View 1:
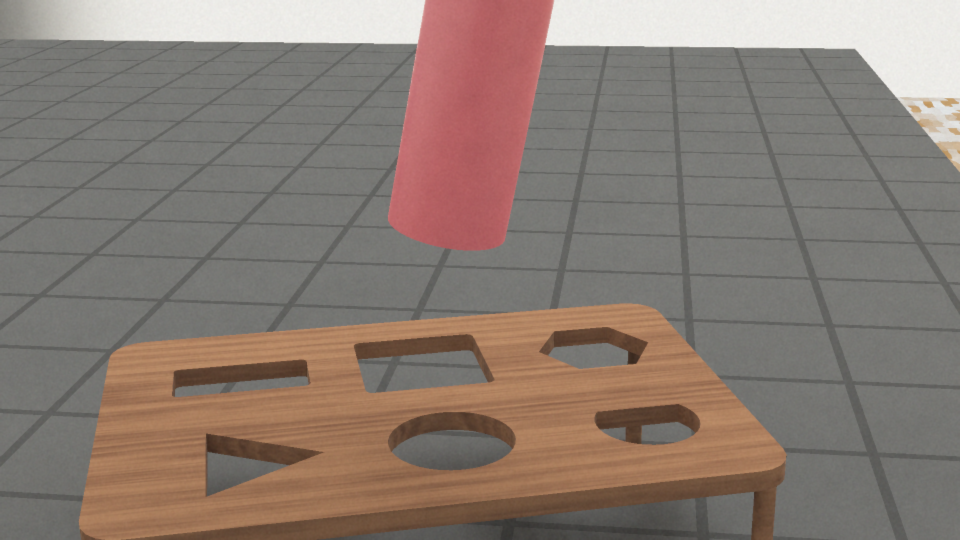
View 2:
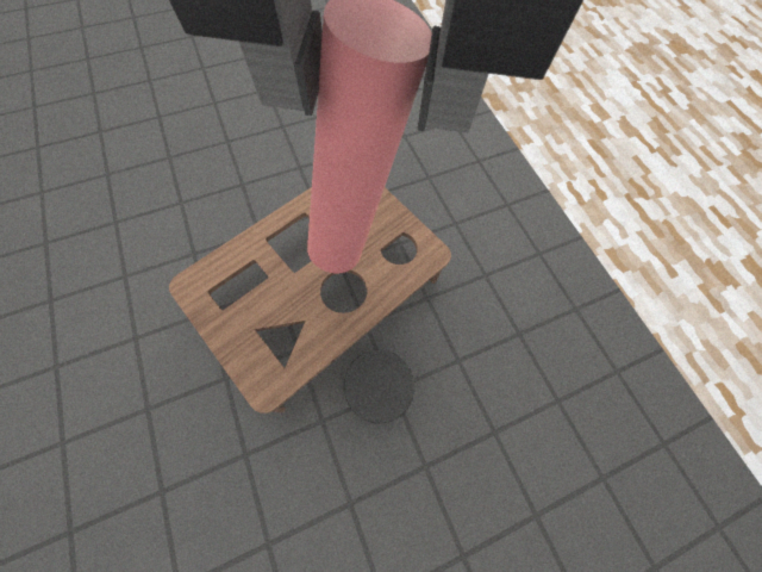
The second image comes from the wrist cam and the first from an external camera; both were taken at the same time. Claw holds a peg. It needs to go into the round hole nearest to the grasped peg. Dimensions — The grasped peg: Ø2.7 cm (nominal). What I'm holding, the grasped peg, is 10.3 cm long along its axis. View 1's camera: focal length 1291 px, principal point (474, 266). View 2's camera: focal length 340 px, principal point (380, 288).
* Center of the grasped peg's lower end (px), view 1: (446, 227)
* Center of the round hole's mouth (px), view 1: (451, 439)
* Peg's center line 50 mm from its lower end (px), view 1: (488, 9)
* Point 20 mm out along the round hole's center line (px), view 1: (450, 362)
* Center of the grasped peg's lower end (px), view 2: (334, 249)
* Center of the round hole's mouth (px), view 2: (343, 290)
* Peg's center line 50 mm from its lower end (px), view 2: (349, 180)
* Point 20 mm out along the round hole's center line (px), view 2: (341, 278)
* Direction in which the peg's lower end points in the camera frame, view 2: [-0.22, 0.42, 0.88]
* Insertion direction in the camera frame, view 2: [-0.04, 0.37, 0.93]
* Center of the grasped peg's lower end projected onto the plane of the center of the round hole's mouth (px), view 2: (341, 288)
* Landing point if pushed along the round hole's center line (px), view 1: (450, 435)
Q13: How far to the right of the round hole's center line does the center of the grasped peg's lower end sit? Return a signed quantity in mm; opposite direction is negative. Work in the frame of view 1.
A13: -0.3
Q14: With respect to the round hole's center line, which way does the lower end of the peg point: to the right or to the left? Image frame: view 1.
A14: Left
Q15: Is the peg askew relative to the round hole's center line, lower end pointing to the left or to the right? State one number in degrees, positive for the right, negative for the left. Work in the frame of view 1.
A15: -11
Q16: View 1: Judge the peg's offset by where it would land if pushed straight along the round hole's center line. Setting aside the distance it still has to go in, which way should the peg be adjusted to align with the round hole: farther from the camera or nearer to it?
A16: Nearer
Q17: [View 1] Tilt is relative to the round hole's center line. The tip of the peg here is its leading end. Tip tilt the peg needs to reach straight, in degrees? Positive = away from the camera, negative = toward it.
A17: -2°
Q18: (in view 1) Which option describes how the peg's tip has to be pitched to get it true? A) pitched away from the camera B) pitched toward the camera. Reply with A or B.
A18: B
